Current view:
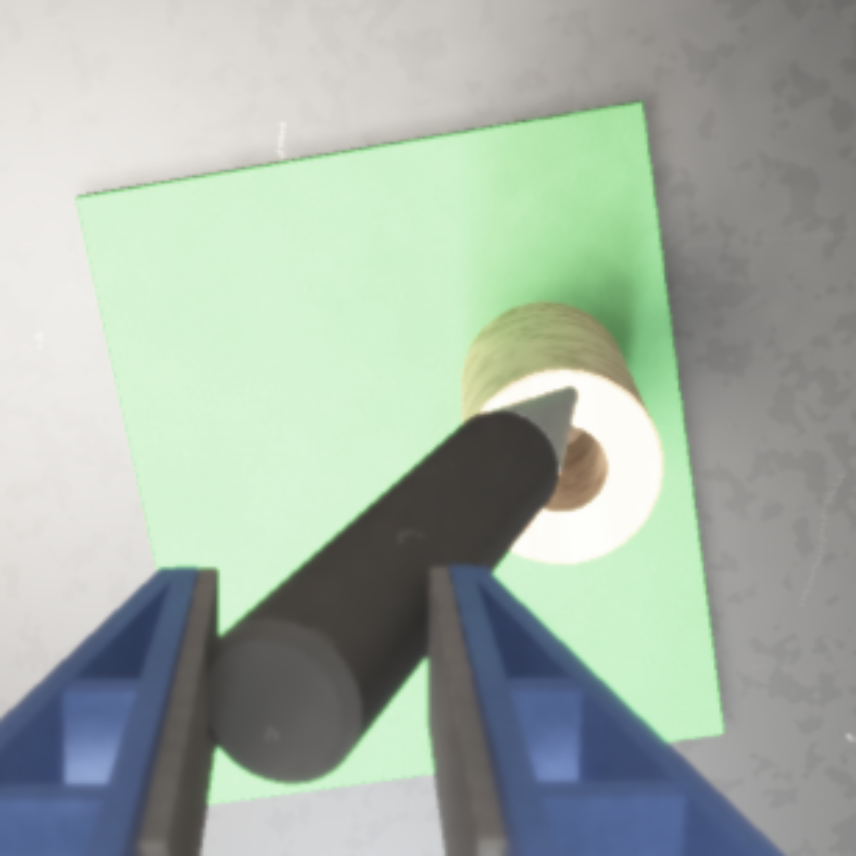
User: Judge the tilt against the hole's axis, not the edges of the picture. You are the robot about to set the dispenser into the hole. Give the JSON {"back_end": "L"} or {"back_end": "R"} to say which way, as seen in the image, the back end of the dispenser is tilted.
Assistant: {"back_end": "L"}
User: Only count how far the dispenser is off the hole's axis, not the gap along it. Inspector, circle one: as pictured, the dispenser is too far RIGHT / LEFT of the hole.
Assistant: Left
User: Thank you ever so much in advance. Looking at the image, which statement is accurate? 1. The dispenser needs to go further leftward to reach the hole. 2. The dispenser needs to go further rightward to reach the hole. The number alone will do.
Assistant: 2
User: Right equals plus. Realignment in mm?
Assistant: 0.7 mm
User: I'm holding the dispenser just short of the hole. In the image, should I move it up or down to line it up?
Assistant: down
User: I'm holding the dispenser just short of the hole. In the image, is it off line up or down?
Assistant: up
